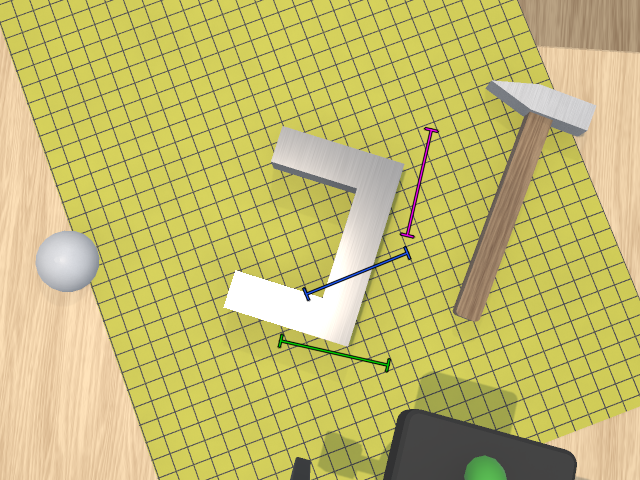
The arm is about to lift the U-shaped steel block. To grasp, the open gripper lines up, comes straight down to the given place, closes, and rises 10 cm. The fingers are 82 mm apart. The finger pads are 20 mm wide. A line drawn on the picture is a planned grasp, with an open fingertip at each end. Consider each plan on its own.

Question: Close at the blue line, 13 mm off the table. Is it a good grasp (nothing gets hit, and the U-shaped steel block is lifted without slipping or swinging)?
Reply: No.

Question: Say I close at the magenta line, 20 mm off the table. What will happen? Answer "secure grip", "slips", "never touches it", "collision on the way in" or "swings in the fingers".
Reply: never touches it
